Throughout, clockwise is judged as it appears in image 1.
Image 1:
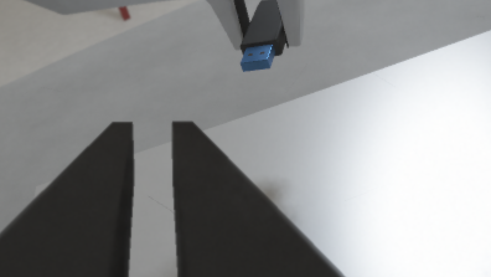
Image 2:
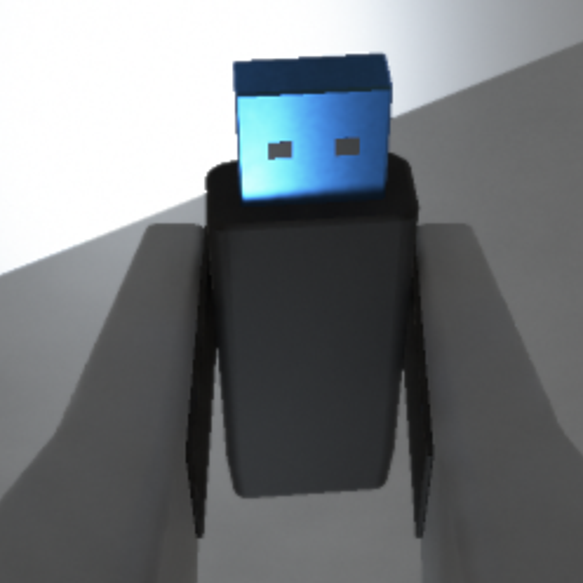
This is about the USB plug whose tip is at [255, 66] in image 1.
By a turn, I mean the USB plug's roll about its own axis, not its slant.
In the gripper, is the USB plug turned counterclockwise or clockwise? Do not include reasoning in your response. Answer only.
Counterclockwise

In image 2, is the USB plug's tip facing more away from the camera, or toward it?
Toward

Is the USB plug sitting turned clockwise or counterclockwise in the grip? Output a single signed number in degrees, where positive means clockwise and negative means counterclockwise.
-5
